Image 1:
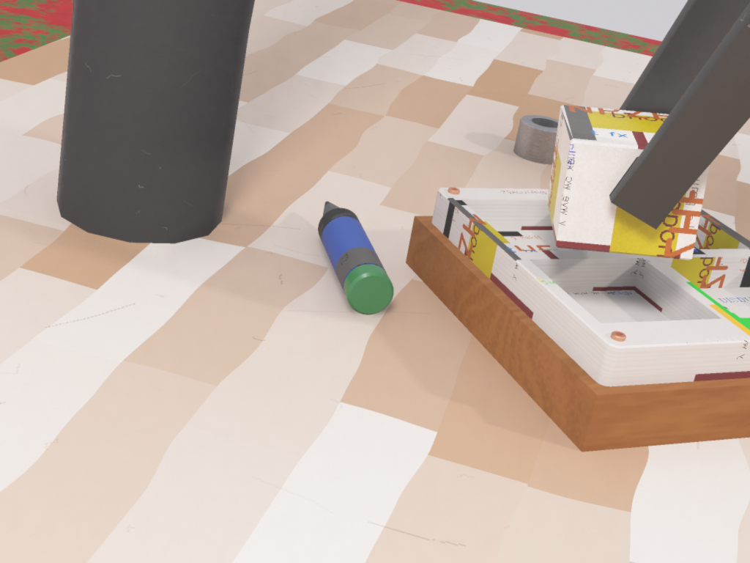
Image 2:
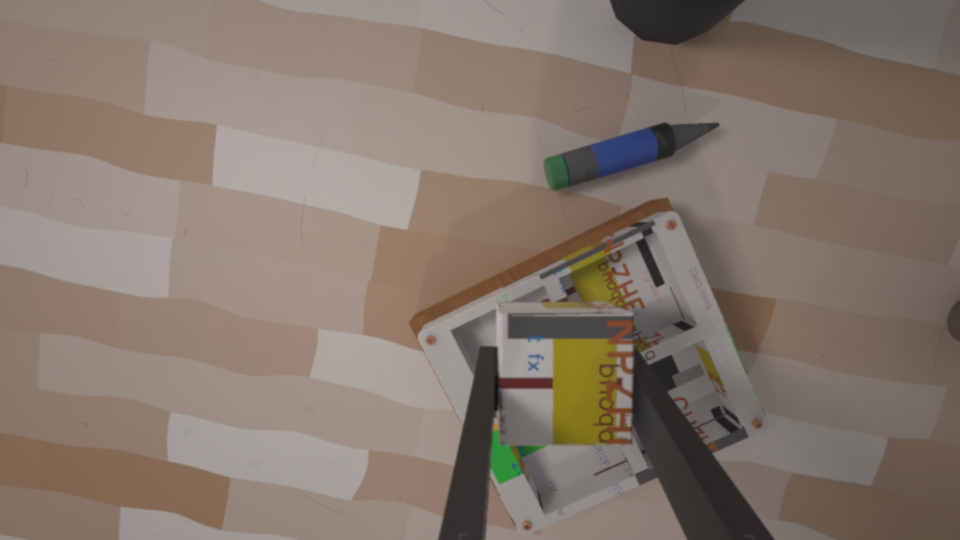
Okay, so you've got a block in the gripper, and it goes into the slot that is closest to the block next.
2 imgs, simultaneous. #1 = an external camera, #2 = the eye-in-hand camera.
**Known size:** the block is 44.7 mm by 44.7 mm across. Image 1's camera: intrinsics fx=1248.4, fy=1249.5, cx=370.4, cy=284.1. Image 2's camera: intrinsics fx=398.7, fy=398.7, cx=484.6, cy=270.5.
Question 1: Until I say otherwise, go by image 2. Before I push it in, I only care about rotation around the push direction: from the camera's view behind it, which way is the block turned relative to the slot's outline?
Clockwise

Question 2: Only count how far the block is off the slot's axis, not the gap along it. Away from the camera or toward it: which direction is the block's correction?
Away from the camera.

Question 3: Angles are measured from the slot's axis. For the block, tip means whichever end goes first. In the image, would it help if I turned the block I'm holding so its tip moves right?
Yes

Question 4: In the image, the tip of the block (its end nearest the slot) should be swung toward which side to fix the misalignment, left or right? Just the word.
right

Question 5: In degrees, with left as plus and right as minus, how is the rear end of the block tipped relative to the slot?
-2°

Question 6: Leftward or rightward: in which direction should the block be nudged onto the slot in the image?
Leftward

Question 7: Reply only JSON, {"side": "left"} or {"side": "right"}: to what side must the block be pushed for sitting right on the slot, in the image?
{"side": "left"}

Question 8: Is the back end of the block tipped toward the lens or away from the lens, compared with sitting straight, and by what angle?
Toward the lens, 5°

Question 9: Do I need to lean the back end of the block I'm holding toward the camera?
No.

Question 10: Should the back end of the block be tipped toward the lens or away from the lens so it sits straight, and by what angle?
Away from the lens, 5°
